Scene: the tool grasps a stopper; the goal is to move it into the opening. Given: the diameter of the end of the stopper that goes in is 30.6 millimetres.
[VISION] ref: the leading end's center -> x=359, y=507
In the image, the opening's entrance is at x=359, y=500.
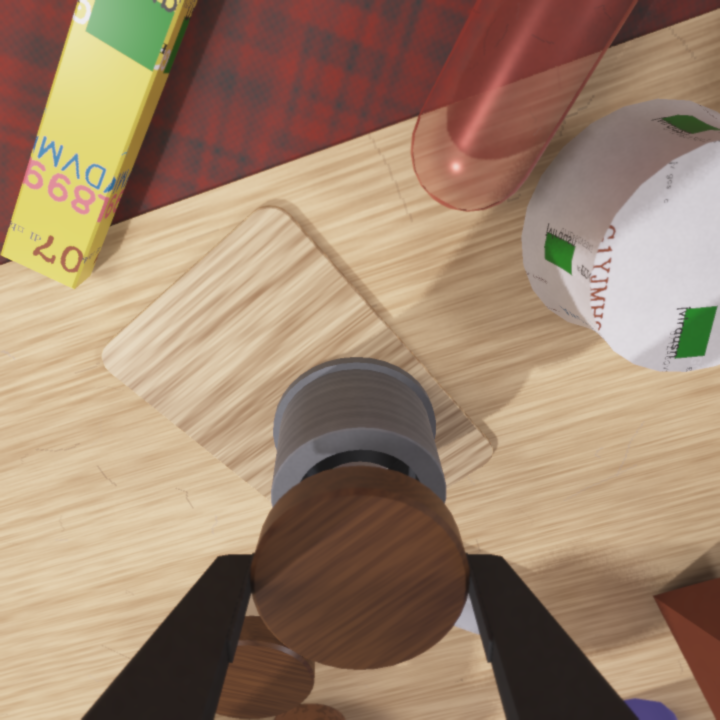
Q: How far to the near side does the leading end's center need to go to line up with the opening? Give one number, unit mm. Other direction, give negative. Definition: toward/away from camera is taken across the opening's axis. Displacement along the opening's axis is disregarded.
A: 0

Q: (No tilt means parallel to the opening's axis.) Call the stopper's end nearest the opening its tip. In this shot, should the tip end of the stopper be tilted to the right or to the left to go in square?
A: It should be tilted to the left.

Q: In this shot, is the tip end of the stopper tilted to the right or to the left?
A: It's tilted to the right.

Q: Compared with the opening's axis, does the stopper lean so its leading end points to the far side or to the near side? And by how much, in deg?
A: far side, 11°
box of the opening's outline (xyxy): [295, 449, 422, 545]
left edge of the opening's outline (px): x=295, y=504
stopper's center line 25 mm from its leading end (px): x=359, y=579
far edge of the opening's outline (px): x=362, y=545
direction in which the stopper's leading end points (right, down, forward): [0.00, -0.30, 0.95]
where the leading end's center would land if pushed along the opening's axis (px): x=359, y=500
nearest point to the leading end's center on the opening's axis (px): x=359, y=508
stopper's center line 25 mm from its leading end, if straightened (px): x=365, y=597
